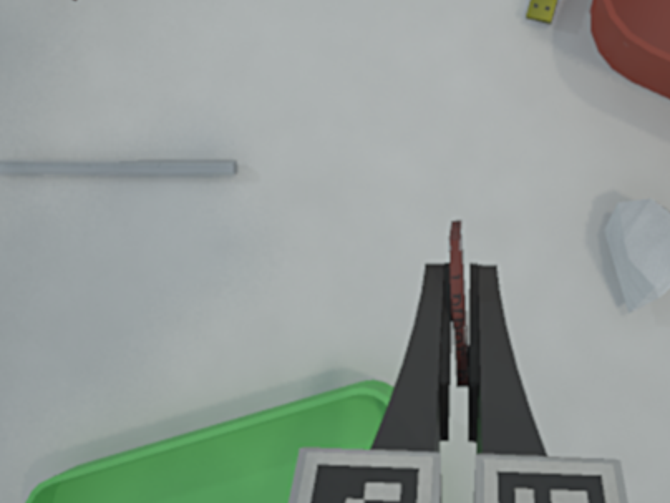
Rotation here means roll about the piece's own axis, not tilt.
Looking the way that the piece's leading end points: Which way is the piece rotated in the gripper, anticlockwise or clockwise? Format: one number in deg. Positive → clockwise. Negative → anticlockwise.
-4
